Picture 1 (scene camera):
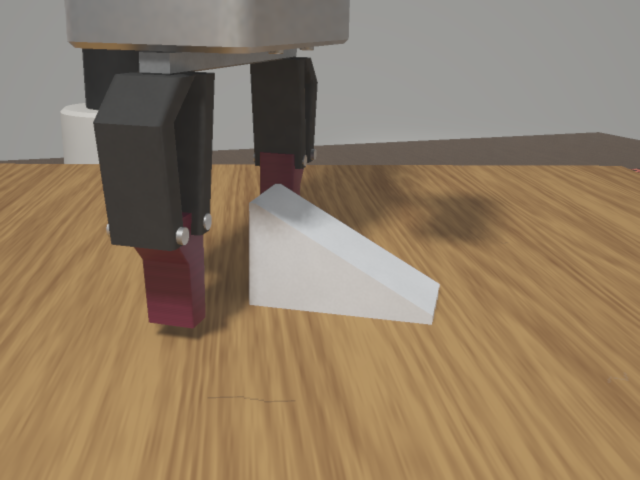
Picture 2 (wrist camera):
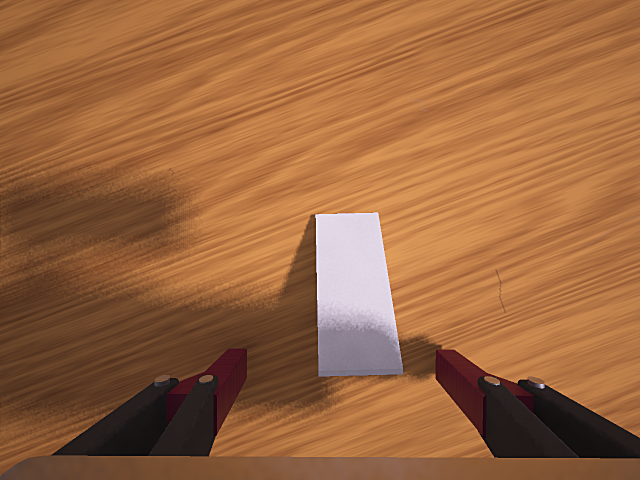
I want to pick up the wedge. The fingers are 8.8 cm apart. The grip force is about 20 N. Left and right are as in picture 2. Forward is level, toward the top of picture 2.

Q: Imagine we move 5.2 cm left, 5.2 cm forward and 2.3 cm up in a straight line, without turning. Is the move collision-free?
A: No.
